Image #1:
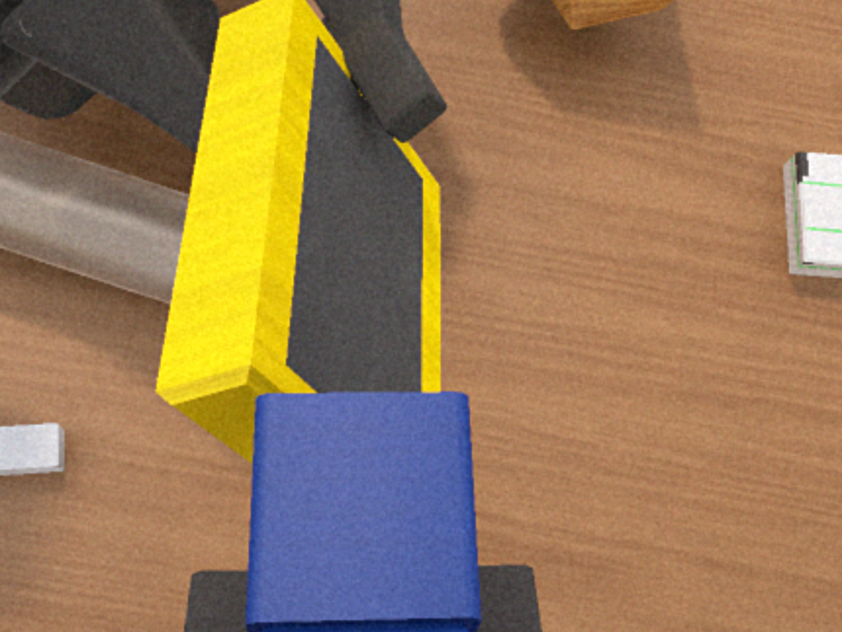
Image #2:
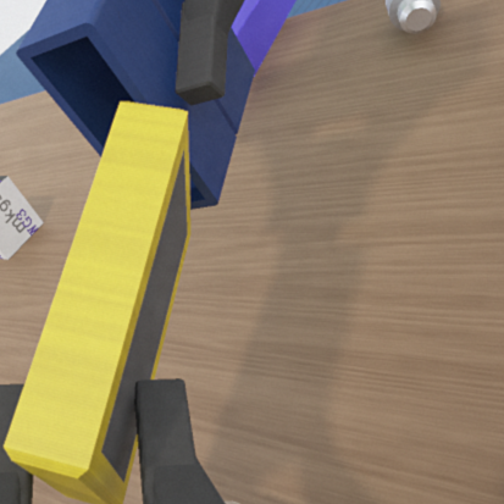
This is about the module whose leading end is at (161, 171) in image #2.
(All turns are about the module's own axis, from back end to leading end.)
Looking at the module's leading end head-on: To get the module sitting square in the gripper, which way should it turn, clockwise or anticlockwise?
Anticlockwise
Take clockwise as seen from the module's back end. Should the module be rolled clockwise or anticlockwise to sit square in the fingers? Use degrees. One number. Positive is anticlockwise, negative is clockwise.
-9
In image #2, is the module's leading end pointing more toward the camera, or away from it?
Away
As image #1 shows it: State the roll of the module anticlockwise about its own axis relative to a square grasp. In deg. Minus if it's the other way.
-9
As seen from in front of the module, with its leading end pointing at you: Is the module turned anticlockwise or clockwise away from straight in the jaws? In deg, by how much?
9° clockwise
